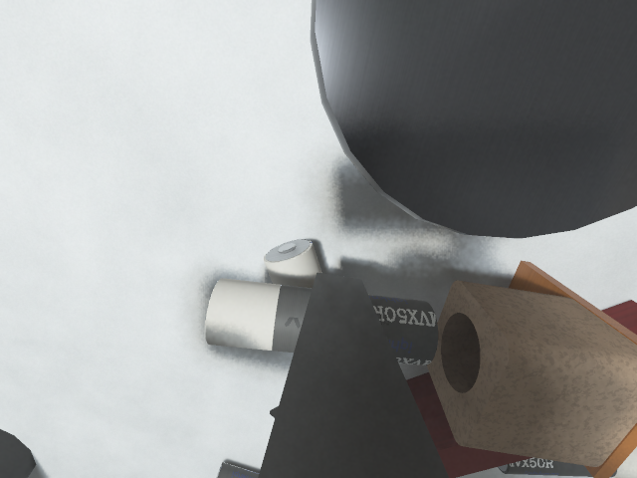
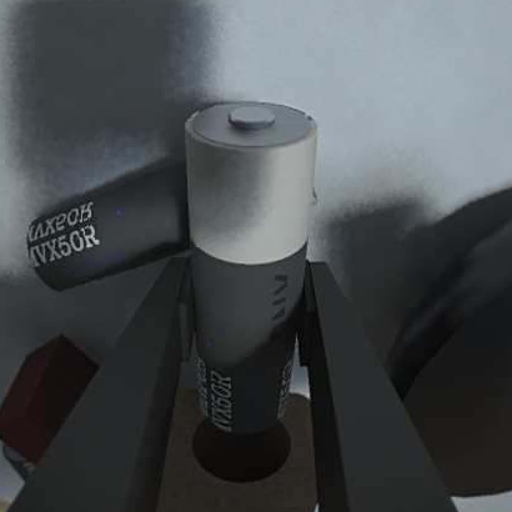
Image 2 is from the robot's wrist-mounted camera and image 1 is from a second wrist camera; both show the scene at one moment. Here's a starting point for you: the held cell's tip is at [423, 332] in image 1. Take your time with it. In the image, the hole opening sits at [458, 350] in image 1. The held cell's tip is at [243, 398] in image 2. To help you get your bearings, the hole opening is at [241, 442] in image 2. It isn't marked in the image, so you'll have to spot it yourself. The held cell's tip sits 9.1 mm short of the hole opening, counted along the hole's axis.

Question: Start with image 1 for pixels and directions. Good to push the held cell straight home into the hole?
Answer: Not yet. Swing the held cell's tail end 2.8° toward the top of the picture and 3.3° to the far side, pivoting on its tip. Move the held cell 4 mm toward the bottom of the picture and 5 mm to the near side. Then guide it straight in.
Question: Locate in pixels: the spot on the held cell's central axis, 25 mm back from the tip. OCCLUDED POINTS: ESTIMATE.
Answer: [351, 324]
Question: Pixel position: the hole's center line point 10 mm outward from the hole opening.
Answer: [427, 346]
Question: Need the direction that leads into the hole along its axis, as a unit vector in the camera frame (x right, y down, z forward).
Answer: [0.99, 0.15, 0.00]
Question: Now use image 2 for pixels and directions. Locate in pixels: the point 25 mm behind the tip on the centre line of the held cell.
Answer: [246, 328]
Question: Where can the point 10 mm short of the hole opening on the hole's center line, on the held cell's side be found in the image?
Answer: [242, 418]
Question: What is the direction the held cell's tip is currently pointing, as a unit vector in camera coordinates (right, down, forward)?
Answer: [0.00, 0.90, 0.44]
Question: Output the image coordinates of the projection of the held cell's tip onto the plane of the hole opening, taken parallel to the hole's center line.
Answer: [242, 421]
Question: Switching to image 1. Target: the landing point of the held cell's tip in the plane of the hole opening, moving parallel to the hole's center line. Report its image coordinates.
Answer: [450, 336]
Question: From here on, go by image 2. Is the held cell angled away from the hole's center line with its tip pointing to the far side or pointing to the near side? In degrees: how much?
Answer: 4.3° to the far side
